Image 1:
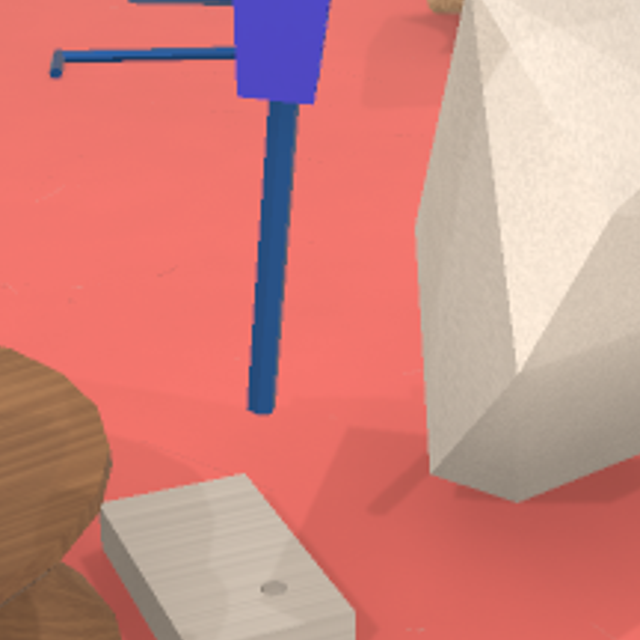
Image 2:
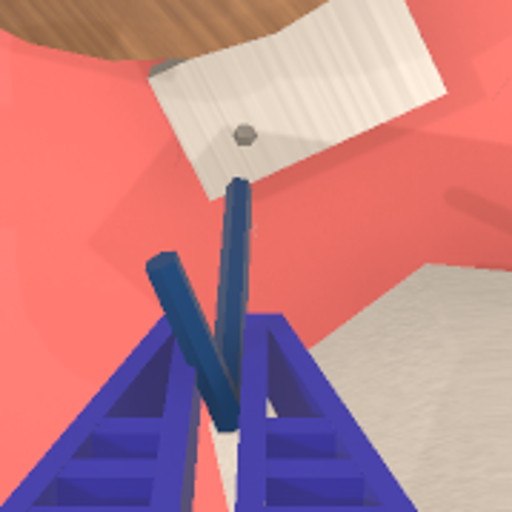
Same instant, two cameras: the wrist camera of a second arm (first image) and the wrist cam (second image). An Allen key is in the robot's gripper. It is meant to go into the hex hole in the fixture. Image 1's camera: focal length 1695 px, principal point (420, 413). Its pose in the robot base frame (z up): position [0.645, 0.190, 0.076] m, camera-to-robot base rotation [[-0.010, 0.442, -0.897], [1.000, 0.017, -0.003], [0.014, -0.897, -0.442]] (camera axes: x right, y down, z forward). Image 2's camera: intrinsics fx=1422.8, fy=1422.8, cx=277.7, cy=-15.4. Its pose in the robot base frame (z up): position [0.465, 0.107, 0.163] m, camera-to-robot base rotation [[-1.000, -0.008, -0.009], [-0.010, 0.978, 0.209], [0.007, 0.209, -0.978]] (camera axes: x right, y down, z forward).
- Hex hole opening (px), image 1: (273, 588)
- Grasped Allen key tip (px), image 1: (260, 409)
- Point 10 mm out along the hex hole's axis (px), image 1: (271, 516)
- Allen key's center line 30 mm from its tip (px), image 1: (279, 162)
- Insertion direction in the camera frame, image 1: [-0.01, 0.90, 0.44]
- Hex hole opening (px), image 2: (245, 135)
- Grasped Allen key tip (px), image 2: (239, 187)
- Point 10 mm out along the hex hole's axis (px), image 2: (243, 157)
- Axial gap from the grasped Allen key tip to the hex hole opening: 24.4 mm
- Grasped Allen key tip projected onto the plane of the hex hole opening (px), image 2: (242, 129)
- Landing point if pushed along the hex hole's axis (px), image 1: (266, 589)
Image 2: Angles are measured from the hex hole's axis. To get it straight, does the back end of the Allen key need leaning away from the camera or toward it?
Toward the camera
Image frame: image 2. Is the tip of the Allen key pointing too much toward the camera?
Yes
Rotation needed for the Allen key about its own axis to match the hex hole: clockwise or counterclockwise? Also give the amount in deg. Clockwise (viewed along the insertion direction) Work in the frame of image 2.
Can't tell exactly from this view: probably between 11° clockwise and 18° counterclockwise. I'd look again from closer, or from another side.
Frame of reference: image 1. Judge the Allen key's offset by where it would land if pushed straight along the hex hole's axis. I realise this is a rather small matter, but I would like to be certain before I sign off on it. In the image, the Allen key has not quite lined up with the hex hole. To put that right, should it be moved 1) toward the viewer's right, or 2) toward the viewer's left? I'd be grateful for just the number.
1
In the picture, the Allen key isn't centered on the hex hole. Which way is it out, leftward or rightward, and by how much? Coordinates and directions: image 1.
Leftward, 0.9 mm
